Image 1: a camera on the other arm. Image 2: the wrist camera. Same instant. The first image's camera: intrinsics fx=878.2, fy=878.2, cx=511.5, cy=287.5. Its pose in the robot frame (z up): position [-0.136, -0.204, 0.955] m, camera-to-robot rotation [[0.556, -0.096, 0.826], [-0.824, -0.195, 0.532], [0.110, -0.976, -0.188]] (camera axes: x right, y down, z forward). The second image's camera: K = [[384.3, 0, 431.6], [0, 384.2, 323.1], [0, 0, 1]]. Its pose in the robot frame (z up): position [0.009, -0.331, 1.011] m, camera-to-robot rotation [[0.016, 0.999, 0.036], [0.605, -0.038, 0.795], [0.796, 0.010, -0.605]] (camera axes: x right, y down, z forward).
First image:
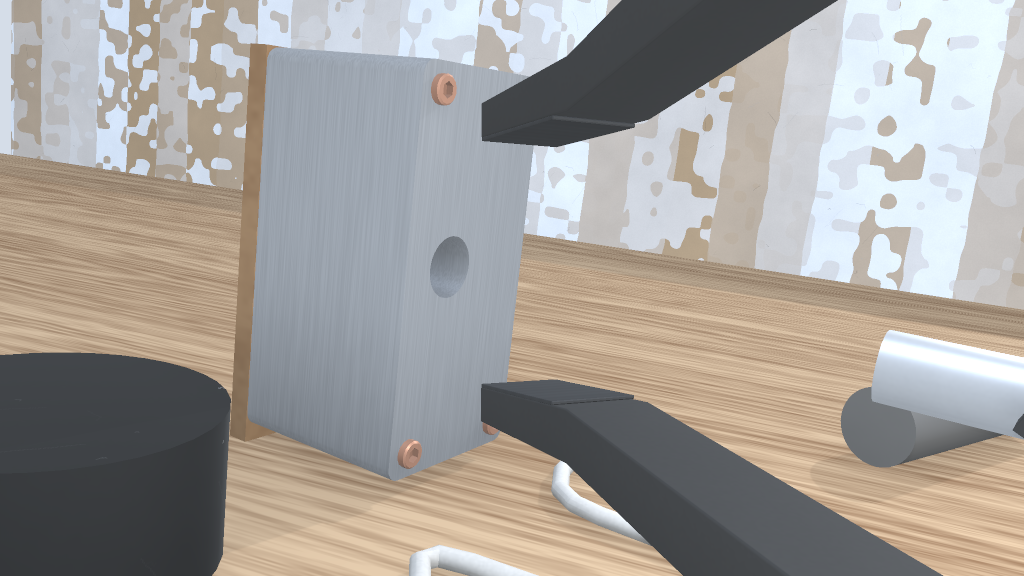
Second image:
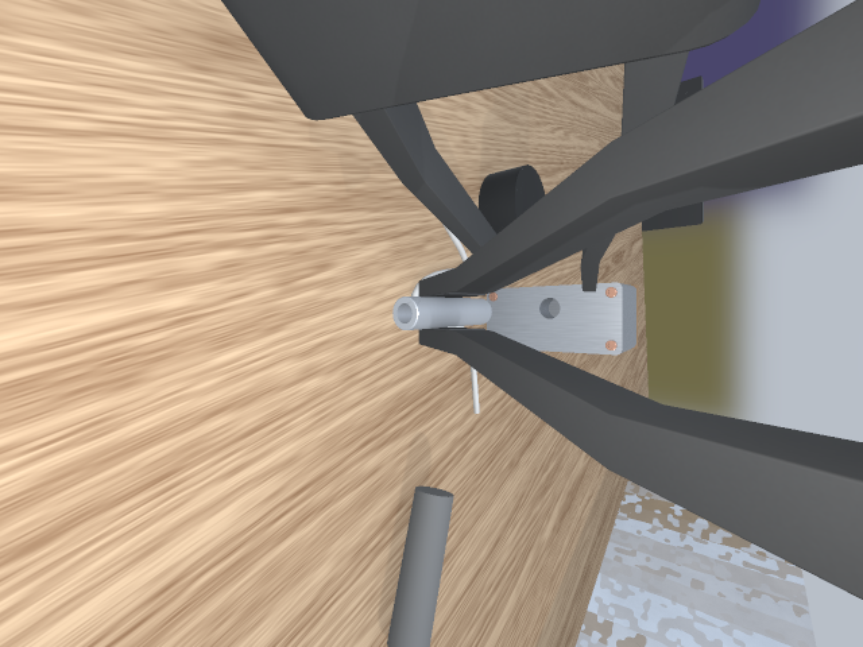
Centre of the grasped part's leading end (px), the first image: (881, 365)
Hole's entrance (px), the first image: (450, 267)
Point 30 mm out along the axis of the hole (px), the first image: (573, 295)
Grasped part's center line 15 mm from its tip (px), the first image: (987, 390)
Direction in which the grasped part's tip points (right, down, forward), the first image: [-0.82, -0.19, 0.53]
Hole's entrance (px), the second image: (549, 308)
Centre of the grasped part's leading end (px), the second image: (480, 311)
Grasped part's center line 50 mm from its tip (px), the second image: (406, 313)
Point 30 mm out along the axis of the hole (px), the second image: (530, 308)
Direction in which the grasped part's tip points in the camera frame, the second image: [0.61, -0.04, 0.80]
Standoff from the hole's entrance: 86.3 mm
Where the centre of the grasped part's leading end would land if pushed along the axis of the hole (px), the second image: (549, 309)
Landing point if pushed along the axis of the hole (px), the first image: (452, 266)

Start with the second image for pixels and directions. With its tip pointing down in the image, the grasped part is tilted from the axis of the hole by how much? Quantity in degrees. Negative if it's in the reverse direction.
0

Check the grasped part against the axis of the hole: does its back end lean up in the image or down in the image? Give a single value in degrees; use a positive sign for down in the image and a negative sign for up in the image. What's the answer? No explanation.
0
